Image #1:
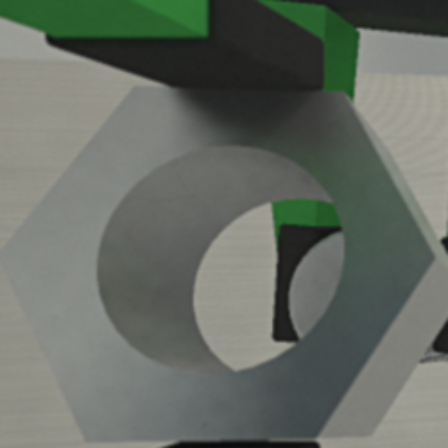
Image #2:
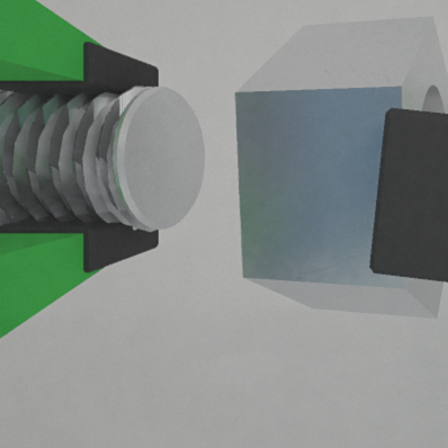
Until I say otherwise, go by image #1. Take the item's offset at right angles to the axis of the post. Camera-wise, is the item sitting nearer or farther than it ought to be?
farther
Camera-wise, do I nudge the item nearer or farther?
nearer
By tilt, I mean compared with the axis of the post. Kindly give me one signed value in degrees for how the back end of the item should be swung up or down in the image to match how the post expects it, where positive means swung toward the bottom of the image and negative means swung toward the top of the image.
+6°
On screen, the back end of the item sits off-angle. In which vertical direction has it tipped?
Up
